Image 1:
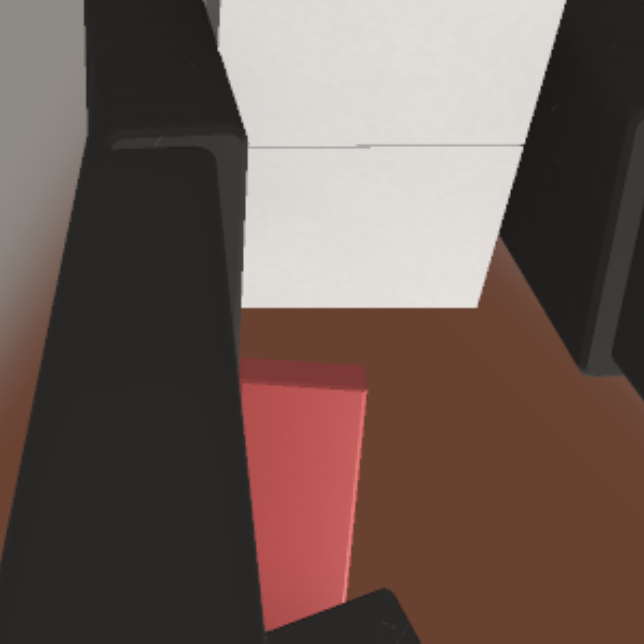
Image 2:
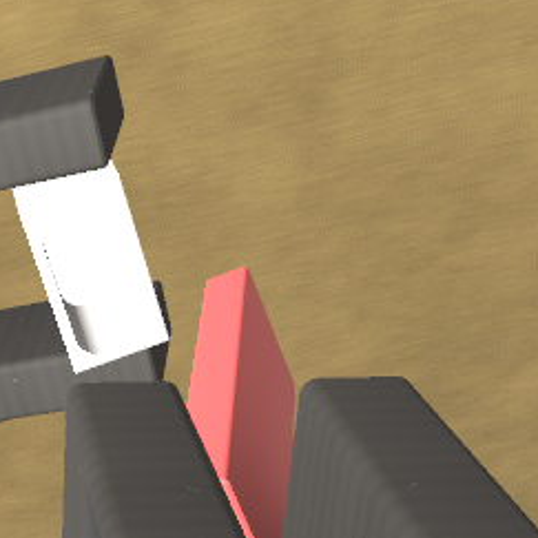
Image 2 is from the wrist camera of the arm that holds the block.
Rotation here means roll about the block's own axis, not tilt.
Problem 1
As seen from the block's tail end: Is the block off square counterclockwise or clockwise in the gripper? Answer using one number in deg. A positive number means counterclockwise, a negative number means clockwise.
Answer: 27

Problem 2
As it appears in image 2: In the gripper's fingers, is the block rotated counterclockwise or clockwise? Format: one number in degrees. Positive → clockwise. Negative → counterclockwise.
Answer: -27

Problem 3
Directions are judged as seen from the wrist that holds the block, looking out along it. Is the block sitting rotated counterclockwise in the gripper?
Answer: Yes
